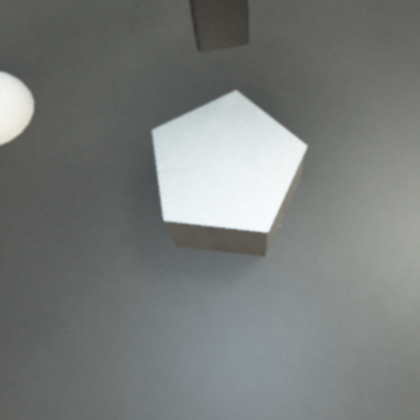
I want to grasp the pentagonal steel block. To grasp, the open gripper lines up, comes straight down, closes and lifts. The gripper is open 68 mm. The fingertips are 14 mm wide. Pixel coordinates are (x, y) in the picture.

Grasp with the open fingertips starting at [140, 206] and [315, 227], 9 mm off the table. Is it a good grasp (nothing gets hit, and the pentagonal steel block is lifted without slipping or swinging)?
Yes.
